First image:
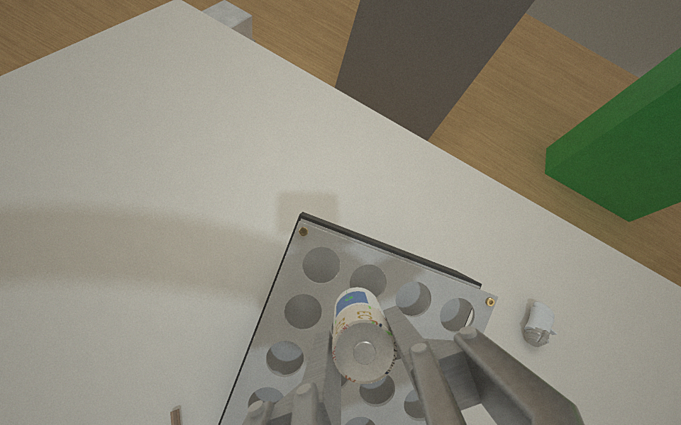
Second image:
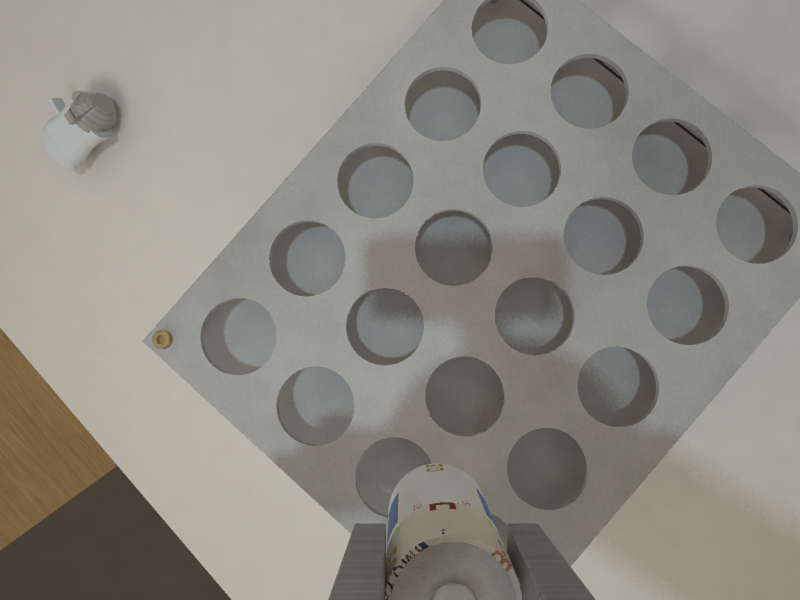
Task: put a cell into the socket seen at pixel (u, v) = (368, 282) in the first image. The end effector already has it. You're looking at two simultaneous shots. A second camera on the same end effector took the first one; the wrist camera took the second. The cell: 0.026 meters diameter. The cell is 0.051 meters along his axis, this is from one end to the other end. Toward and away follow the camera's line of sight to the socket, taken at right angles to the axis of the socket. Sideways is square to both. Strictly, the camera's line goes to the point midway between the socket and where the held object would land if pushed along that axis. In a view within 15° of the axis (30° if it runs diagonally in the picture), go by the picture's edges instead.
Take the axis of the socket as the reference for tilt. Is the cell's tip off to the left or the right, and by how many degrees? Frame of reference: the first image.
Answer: The right, 3°
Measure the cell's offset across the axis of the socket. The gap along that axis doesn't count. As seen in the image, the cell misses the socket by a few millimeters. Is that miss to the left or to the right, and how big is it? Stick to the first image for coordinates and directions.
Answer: To the left, 14 mm
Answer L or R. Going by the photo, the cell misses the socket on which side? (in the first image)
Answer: L
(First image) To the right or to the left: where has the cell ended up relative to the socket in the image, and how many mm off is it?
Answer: To the left, 14 mm
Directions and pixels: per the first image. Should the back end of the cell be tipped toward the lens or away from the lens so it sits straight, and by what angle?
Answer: Away from the lens, 5°
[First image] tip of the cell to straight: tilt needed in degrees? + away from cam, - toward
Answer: -5°
